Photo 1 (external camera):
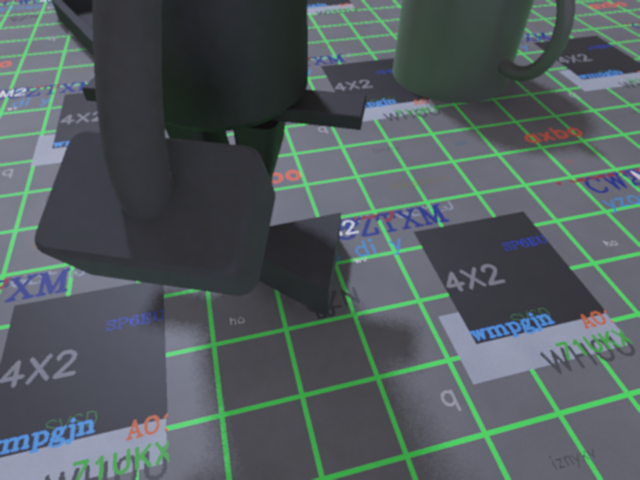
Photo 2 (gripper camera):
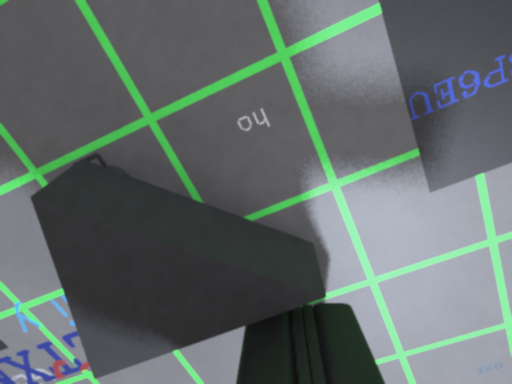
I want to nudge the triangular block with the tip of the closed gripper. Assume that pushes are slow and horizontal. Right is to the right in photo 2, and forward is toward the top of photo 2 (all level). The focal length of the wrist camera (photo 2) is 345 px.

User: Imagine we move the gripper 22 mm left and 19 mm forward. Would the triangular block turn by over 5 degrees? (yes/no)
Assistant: yes
